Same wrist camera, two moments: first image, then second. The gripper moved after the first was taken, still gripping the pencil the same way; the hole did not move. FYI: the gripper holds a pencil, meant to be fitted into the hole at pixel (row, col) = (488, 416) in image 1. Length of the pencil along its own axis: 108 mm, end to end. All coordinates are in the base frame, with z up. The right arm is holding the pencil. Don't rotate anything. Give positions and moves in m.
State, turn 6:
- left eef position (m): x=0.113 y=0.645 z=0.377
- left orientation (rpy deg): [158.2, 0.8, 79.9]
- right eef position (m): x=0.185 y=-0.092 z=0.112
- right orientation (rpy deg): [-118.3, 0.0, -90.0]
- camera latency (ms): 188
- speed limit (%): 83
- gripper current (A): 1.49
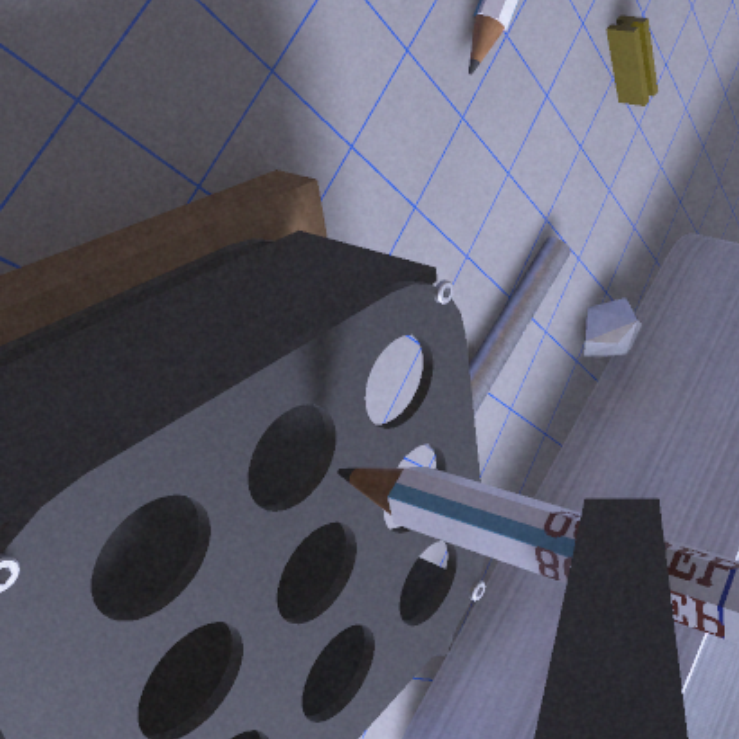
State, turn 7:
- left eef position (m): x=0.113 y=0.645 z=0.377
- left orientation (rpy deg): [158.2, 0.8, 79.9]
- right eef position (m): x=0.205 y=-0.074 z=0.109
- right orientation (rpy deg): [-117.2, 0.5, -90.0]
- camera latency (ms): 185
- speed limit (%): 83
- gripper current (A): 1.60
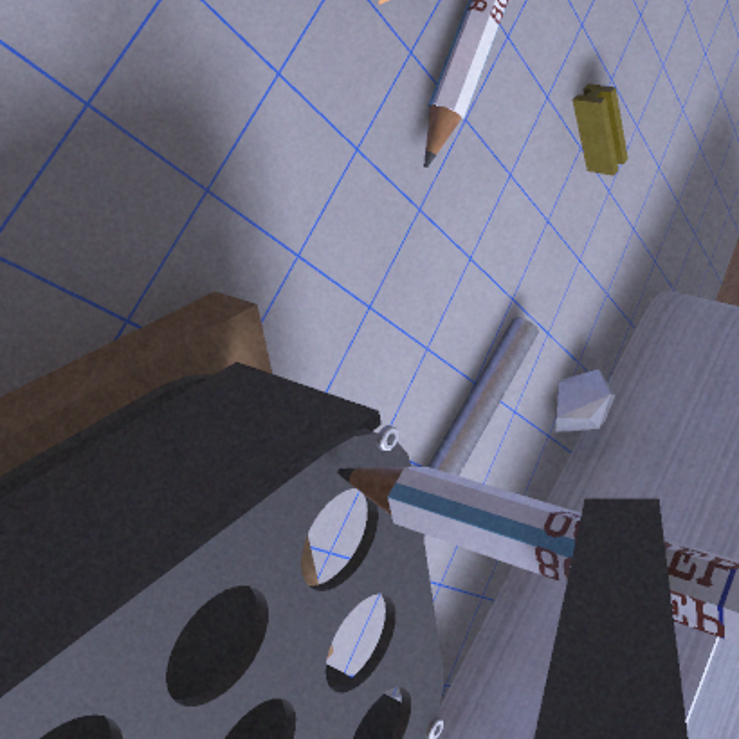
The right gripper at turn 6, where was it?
x=0.185 y=-0.092 z=0.112

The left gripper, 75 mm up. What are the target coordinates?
x=0.113 y=0.645 z=0.452
